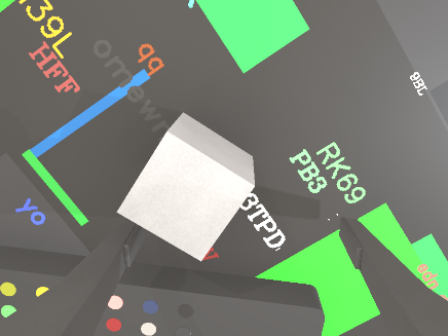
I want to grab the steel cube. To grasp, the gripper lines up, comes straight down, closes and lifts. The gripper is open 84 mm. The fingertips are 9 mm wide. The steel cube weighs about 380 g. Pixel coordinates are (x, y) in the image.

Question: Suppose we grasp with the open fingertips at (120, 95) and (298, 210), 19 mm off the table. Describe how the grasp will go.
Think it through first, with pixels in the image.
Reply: Way in: clear.
The fingers overlap it by 17 mm from their tips.
Width at the pads: 35 mm
Once gripped, the pads press on it head-on.
Weight: about 380 g
Center of mass: (191, 181), 16 mm horizontally from the middle of where it's gripped
The pads can hold that.
Answer: It's held firmly, and lifts cleanly.
